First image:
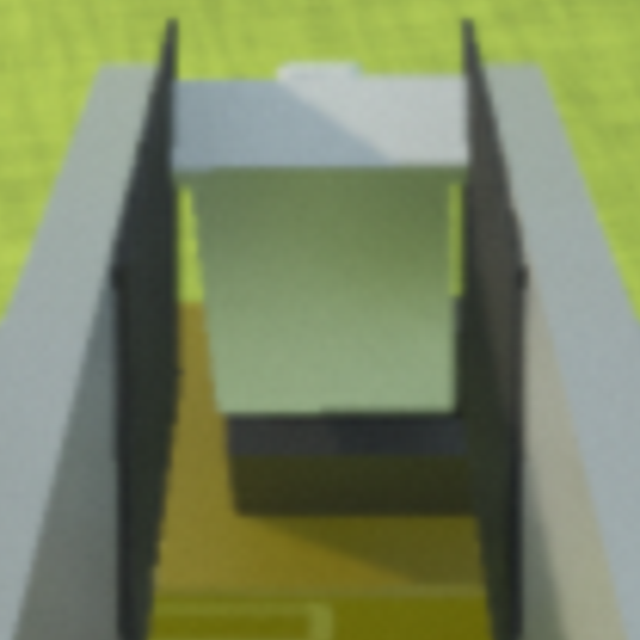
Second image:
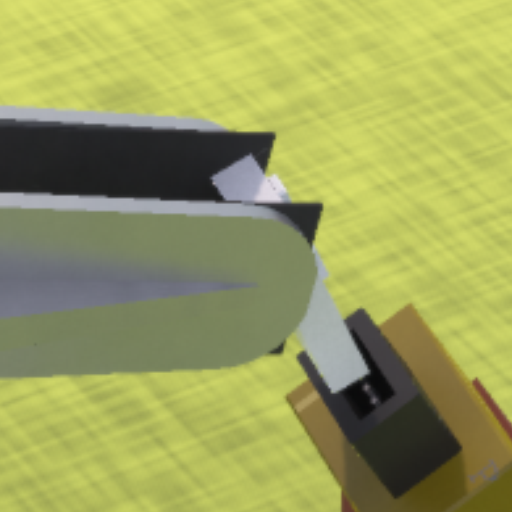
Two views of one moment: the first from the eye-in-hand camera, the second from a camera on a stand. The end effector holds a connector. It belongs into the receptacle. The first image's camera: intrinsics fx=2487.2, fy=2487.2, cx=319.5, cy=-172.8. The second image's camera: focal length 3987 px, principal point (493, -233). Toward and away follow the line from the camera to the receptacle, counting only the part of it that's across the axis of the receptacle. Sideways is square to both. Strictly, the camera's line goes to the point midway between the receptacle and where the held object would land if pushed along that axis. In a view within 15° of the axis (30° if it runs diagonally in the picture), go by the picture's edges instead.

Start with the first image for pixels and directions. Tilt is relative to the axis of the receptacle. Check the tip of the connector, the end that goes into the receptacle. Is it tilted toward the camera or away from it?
Toward the camera
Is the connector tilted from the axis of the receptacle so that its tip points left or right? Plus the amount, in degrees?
2° right
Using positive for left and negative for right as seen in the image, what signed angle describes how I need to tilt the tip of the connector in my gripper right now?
2°
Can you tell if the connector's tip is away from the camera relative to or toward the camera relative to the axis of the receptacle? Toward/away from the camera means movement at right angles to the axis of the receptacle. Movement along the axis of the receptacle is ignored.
toward
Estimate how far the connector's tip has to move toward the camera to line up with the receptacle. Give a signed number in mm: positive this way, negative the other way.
-1
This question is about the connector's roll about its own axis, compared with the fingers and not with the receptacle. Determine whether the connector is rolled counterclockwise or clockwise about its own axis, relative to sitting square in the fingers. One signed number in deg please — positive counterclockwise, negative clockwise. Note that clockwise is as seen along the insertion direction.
0
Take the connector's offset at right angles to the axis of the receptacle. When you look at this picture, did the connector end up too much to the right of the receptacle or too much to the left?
left
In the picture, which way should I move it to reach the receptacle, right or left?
right
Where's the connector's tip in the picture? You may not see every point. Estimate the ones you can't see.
(334, 374)
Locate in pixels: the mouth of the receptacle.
(380, 374)
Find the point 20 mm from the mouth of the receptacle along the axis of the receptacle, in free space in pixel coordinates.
(384, 252)
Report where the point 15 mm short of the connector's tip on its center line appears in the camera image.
(327, 251)
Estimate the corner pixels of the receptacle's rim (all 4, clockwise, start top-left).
(265, 332), (495, 332), (498, 417), (264, 417)
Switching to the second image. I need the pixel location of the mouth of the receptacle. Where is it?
(356, 374)
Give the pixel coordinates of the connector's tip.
(332, 353)
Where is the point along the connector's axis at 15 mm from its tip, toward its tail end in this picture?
(290, 273)
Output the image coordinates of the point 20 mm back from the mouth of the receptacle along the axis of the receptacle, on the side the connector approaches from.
(283, 281)
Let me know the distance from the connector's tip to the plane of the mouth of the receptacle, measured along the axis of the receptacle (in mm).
3
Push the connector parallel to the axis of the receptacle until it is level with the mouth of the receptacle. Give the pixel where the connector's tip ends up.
(341, 366)
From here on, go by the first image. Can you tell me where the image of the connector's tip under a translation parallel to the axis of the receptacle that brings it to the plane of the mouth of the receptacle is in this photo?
(334, 389)
